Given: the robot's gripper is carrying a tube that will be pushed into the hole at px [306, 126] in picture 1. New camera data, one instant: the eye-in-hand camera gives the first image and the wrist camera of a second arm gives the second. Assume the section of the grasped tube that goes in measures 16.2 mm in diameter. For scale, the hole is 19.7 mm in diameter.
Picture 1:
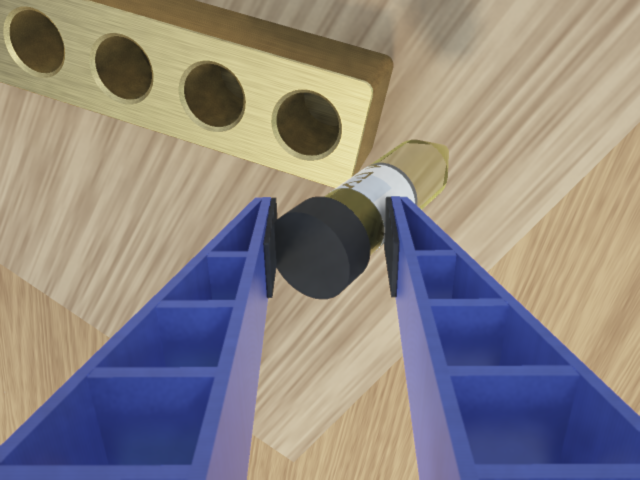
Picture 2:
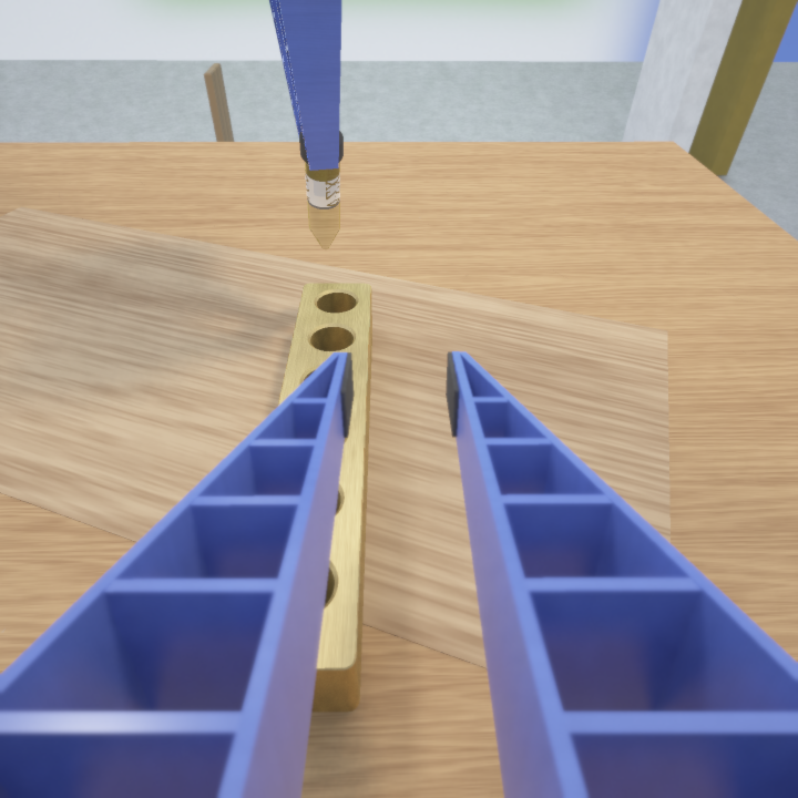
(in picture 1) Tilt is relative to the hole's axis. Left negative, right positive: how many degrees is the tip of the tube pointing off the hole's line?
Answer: 17°

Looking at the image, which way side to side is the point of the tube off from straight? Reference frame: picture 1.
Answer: Right

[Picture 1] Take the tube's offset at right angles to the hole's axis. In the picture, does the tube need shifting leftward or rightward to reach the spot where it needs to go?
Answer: It needs shifting leftward.

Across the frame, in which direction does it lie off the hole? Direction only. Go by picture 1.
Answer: right

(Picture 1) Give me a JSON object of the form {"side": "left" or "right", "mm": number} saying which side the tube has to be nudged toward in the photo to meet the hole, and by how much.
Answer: {"side": "left", "mm": 41.2}
